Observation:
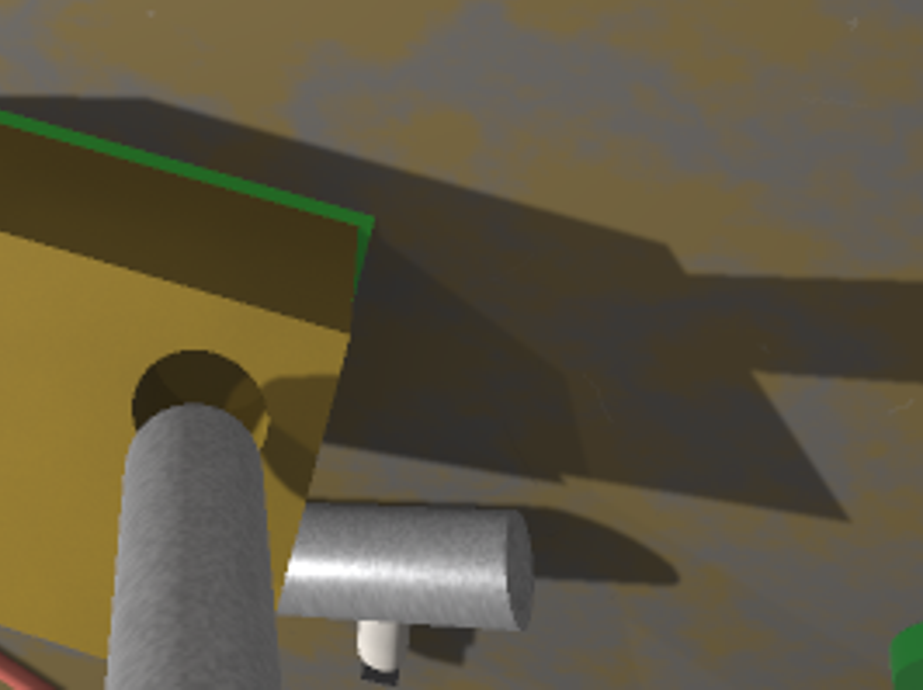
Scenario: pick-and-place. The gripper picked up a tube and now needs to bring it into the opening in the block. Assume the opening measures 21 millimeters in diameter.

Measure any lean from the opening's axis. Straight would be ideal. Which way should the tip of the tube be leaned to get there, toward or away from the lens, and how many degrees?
Toward the lens, 8.5°
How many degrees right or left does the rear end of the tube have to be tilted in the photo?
6.5° left.
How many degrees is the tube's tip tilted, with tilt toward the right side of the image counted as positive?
-6.5°
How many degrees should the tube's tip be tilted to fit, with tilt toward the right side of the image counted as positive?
6.5°
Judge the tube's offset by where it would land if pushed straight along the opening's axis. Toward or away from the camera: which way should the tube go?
Toward the camera
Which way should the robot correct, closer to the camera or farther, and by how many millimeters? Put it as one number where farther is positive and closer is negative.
-4 mm
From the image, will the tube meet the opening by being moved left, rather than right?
Yes
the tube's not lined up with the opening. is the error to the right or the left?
to the right
